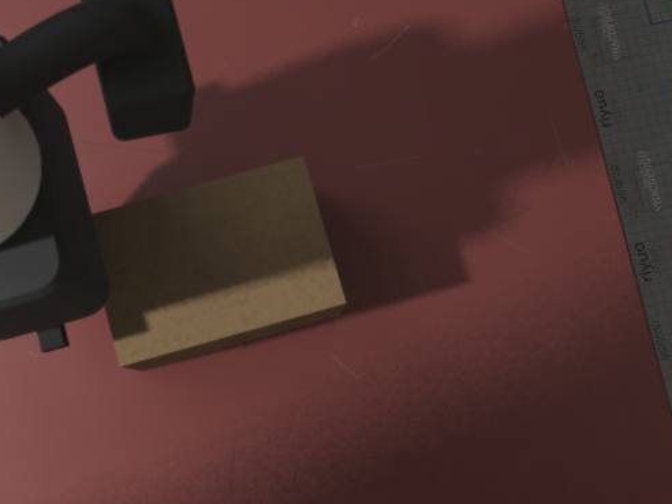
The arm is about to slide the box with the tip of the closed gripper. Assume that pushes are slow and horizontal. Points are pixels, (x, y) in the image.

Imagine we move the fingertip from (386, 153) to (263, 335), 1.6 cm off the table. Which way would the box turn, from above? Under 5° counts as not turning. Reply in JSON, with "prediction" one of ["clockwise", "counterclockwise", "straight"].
{"prediction": "clockwise"}
